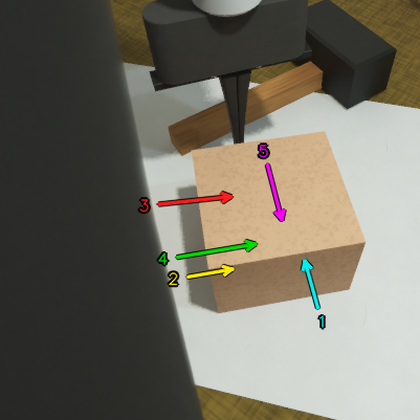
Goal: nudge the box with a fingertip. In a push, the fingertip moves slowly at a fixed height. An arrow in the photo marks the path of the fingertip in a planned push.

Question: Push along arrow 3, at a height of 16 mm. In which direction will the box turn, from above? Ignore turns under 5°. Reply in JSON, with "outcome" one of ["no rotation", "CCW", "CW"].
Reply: {"outcome": "CW"}
